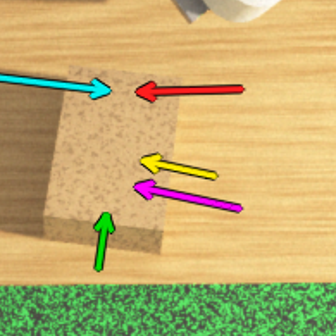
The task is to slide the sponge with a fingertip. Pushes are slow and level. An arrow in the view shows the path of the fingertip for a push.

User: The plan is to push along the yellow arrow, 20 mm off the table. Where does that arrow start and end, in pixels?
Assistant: From (214, 175) to (143, 160)

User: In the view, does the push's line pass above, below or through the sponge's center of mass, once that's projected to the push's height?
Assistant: Through it

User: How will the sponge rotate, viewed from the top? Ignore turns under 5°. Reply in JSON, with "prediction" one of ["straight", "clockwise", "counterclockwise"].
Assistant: {"prediction": "straight"}
